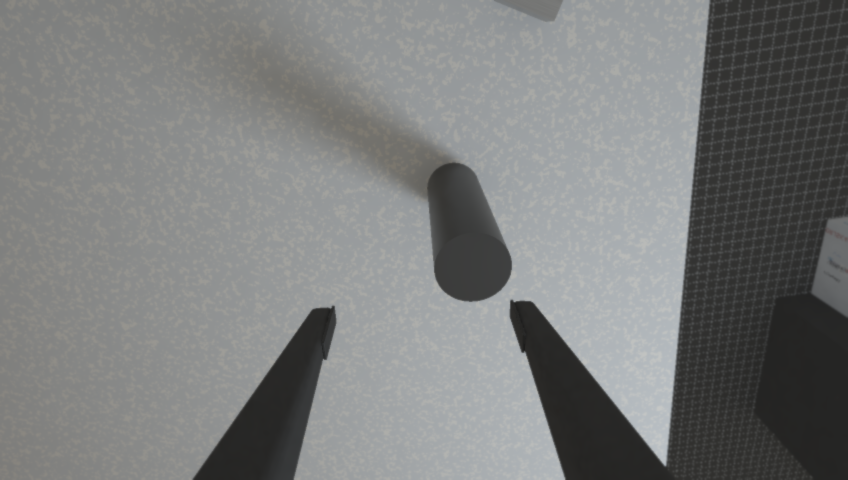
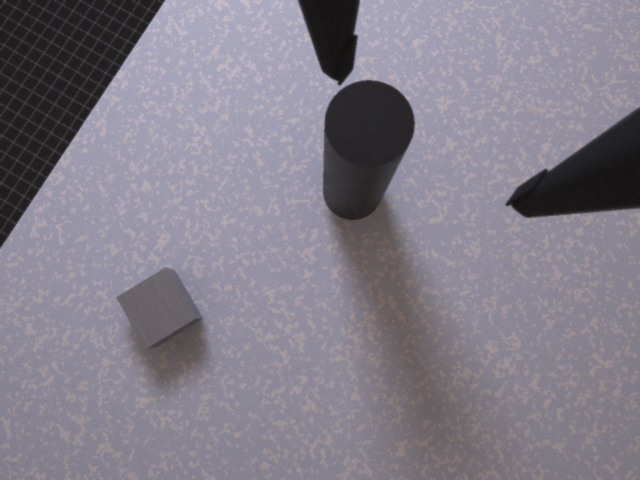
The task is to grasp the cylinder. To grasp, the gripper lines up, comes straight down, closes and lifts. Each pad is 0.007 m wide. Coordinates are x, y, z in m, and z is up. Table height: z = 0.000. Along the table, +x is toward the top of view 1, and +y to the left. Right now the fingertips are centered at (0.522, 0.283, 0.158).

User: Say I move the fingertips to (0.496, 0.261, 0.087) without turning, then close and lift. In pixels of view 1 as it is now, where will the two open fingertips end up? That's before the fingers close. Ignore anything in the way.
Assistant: (405, 277) and (523, 273)

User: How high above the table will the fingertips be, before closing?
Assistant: 0.087 m

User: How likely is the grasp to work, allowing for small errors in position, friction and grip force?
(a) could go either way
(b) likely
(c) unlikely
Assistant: c
